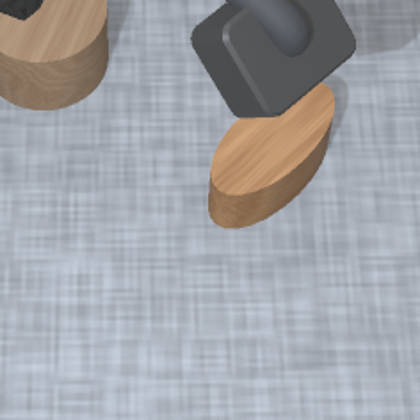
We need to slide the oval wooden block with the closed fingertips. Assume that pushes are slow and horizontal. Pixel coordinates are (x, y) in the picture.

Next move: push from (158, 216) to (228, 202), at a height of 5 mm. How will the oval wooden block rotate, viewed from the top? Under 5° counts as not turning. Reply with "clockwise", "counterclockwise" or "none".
counterclockwise
